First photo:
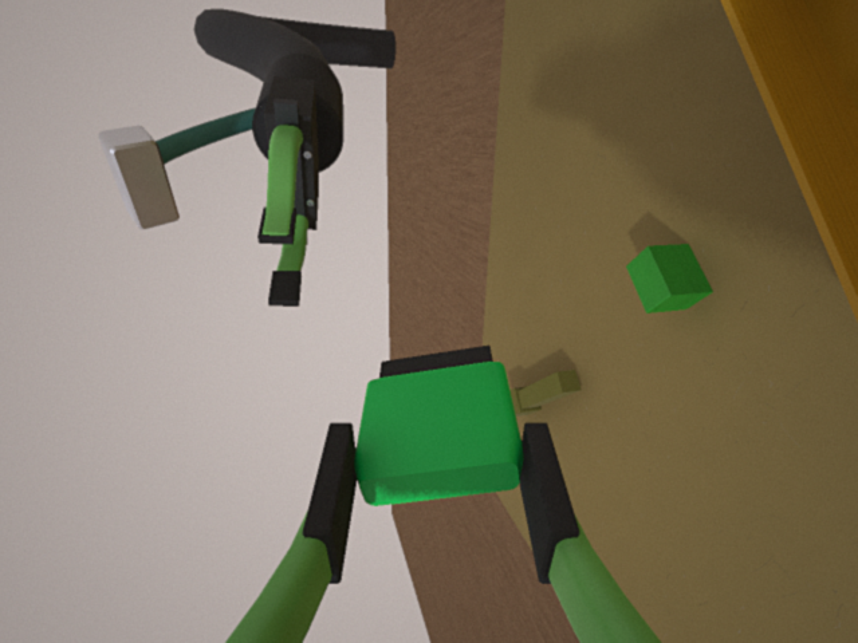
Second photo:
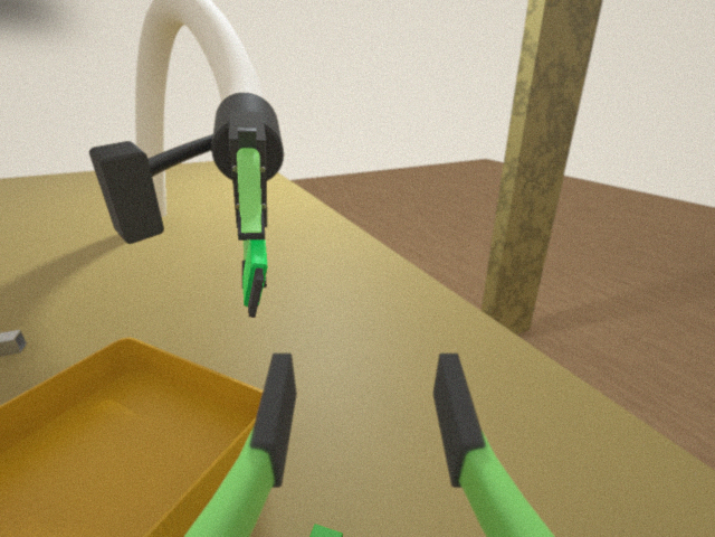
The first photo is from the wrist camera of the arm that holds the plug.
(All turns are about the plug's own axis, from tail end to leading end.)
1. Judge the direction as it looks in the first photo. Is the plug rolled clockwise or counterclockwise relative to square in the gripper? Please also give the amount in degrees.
counterclockwise, 11 deg
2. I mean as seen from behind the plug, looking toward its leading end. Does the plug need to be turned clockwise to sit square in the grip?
yes
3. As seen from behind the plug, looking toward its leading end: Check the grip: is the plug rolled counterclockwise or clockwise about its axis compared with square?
counterclockwise
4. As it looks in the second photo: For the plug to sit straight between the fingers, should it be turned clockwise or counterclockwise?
counterclockwise
